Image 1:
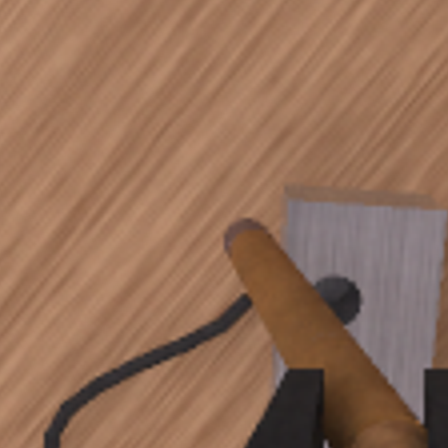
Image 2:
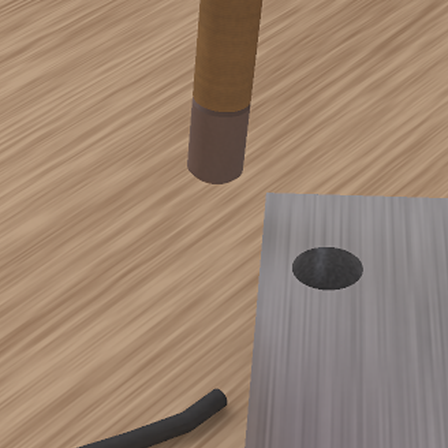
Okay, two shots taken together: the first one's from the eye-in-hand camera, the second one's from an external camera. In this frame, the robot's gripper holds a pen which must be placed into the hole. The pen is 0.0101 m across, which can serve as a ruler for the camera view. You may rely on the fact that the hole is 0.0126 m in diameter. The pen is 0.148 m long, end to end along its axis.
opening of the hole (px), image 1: (334, 301)
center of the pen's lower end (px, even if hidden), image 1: (246, 240)
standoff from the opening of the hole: 9.5 mm
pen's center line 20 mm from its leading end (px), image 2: (224, 68)

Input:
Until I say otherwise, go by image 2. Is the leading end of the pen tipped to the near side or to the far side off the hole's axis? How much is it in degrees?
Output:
0°

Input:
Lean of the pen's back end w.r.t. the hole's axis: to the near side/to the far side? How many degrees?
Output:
0°
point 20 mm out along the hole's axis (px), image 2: (333, 169)

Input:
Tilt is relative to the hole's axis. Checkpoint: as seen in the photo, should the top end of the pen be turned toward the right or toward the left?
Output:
left

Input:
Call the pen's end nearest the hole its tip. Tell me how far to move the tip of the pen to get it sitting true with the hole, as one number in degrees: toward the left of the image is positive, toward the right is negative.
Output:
-6°

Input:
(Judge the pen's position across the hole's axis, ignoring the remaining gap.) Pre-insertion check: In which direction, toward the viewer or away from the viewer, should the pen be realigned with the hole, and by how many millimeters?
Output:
Toward the viewer, 15.5 mm

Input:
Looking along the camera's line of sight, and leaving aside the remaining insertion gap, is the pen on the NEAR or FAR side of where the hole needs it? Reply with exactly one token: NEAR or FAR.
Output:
FAR
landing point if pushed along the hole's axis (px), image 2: (215, 216)
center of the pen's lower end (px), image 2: (214, 171)
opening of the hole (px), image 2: (327, 268)
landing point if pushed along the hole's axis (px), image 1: (246, 233)
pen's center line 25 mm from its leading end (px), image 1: (260, 262)
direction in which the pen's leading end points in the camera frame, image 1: [-0.22, -0.25, 0.94]
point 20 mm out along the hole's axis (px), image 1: (342, 323)
